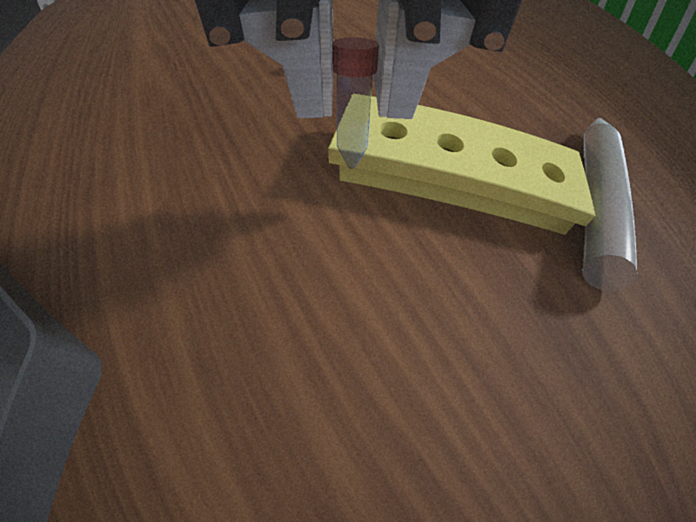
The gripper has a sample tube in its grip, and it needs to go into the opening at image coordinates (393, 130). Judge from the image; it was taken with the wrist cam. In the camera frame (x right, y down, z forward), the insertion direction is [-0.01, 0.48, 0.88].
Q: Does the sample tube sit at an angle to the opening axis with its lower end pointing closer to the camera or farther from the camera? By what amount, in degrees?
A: closer, 8°

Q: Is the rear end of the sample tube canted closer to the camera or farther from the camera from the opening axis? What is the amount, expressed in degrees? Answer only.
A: farther, 8°

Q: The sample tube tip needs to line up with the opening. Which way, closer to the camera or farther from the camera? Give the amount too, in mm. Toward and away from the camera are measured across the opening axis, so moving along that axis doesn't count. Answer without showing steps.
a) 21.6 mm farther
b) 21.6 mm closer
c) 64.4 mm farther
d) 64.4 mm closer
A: a

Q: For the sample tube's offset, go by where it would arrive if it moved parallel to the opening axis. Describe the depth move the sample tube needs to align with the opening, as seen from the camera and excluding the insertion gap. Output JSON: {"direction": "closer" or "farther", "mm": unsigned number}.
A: {"direction": "farther", "mm": 21.6}
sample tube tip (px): (351, 166)
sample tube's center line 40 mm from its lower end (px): (355, 48)
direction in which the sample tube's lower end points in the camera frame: [-0.02, 0.60, 0.80]
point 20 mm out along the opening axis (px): (399, 85)
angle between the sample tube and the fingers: 10°

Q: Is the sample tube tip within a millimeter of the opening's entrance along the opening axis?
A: yes
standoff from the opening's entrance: 0.3 mm
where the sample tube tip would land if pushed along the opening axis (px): (351, 167)
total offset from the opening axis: 25.3 mm
